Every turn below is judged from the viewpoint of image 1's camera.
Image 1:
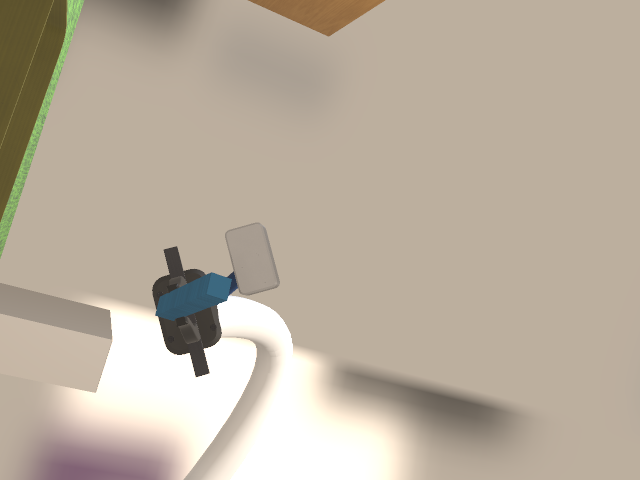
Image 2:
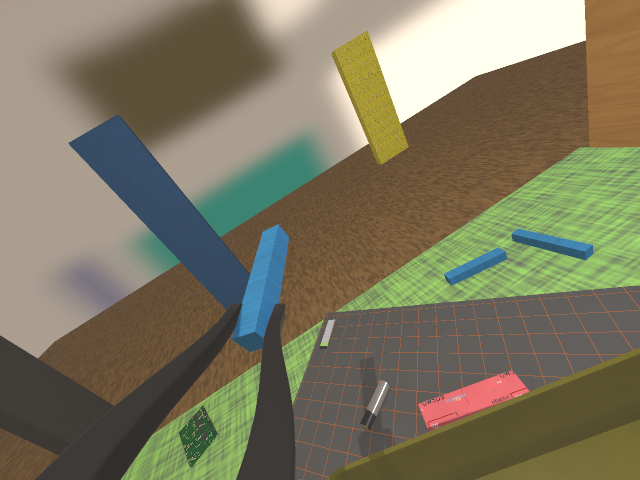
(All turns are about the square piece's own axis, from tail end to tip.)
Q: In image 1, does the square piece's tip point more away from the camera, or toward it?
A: Toward
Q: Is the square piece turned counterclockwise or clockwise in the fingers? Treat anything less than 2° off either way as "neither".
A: Clockwise
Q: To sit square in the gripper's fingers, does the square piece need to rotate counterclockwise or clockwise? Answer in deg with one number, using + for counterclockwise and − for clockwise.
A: +29
